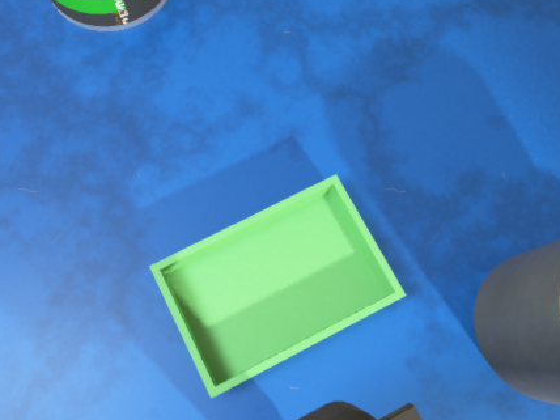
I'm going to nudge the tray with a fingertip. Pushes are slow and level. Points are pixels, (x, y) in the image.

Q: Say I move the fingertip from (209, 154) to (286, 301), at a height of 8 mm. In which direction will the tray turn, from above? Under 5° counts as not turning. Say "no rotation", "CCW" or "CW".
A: no rotation
